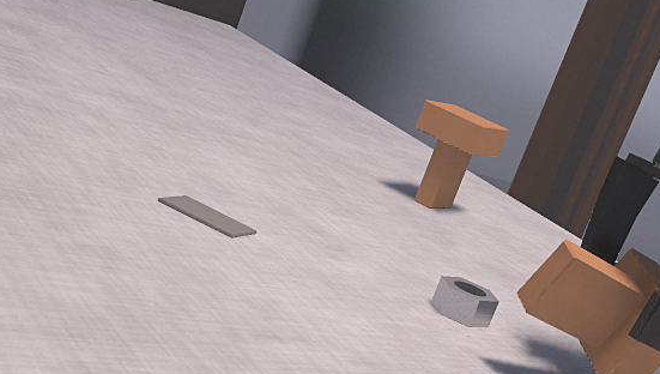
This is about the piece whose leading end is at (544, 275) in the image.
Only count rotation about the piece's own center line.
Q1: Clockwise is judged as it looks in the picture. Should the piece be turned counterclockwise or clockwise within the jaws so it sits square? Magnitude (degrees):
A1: counterclockwise, 18°
